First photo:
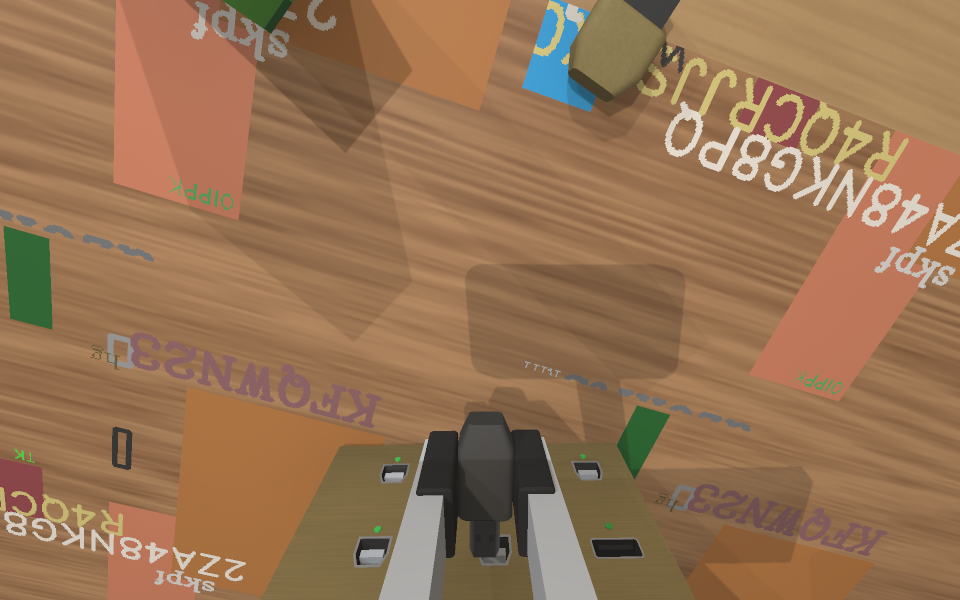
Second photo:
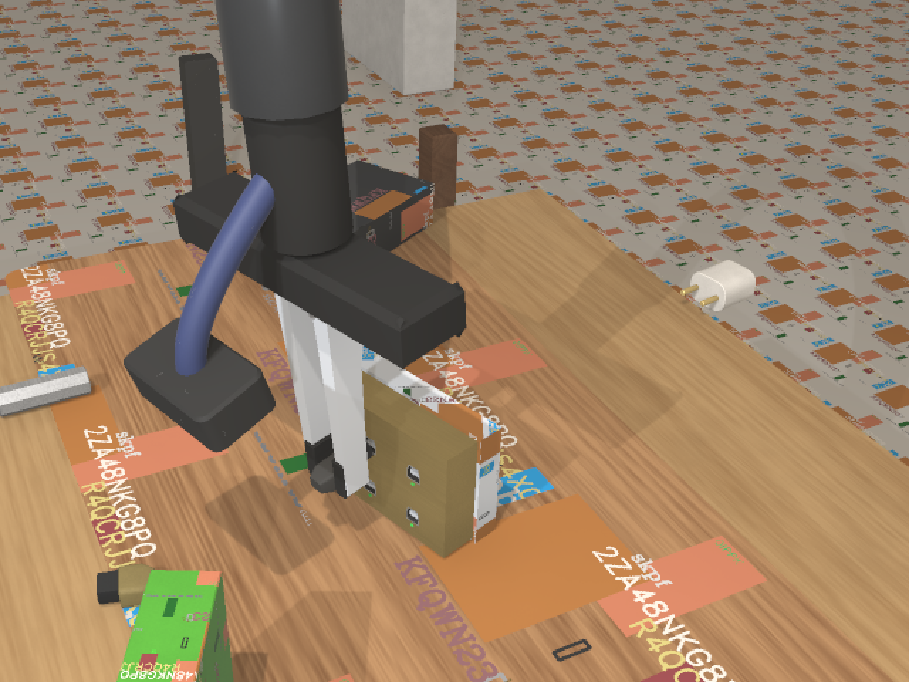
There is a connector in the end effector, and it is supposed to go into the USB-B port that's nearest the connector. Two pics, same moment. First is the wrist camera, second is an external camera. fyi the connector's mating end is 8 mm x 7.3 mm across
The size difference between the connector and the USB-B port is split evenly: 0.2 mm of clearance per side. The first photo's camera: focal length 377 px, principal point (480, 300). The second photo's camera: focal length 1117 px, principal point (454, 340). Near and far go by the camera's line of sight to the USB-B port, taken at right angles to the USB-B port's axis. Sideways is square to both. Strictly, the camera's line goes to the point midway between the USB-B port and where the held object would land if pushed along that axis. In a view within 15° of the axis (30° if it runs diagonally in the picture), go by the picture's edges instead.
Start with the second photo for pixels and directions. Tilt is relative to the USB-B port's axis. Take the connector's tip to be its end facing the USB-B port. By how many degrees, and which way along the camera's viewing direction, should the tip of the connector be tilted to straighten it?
8.6° away from the camera
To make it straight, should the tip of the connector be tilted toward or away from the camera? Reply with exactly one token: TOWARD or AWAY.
AWAY
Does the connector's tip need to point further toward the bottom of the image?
Yes
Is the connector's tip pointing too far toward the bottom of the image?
No
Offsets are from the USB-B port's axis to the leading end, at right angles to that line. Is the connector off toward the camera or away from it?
toward
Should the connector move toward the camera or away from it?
away
